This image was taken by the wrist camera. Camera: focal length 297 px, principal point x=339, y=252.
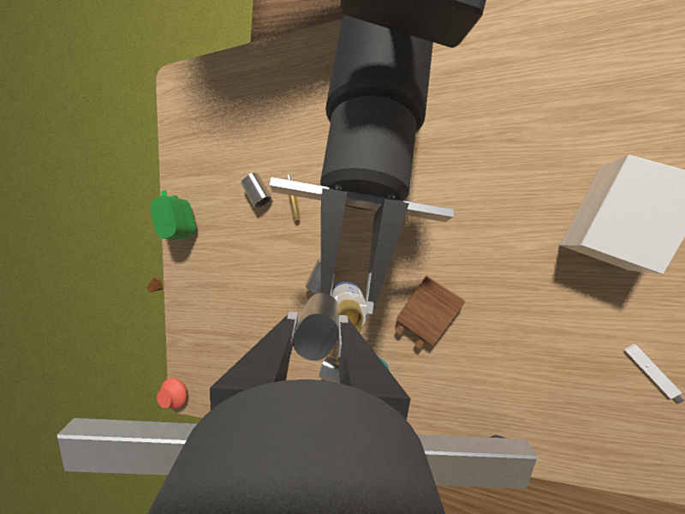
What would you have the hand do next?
Swing the held cover's back end 2° right, pivoting on its leading end. Turn it 20° counterclockwise, as seen from its back end. Move the held cover 15 mm right and 8 mm away from the camera. Then push it straight on.
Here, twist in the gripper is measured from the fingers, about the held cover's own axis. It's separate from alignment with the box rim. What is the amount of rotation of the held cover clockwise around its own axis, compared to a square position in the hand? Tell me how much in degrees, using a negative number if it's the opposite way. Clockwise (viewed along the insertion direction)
+25
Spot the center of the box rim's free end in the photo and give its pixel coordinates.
x=349, y=322
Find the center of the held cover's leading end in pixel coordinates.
x=320, y=312
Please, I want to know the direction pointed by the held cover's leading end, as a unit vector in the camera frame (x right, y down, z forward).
[0.01, -0.16, 0.99]
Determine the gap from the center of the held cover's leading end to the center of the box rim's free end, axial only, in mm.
3 mm
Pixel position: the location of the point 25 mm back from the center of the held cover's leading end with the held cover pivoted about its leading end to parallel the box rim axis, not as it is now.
x=318, y=330
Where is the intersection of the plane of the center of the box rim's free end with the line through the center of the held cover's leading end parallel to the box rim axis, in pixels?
x=320, y=310
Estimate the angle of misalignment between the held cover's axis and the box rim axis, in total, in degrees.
3°
